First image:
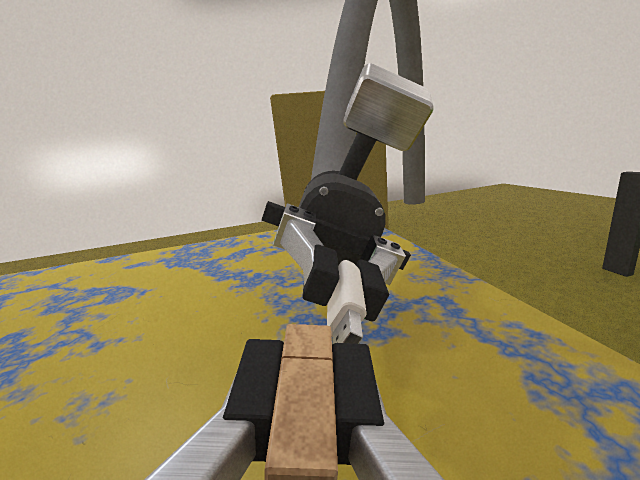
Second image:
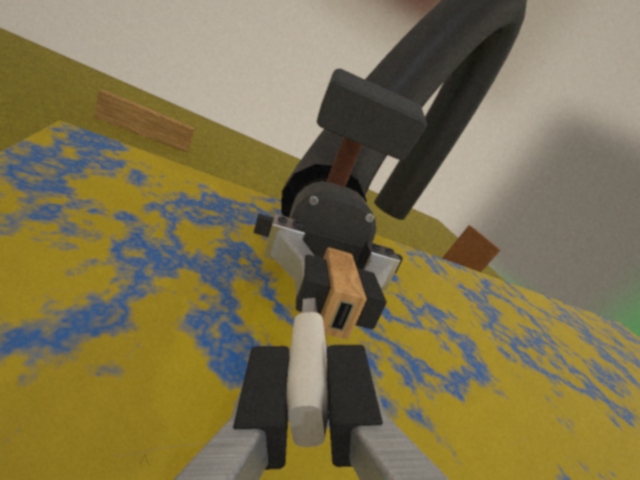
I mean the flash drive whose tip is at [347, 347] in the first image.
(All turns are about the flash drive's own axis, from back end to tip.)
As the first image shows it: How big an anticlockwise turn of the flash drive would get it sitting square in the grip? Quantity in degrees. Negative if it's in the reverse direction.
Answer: 6
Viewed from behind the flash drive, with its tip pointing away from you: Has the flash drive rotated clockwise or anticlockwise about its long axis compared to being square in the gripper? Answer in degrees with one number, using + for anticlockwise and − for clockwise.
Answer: 6
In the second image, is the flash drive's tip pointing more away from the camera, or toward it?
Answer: away
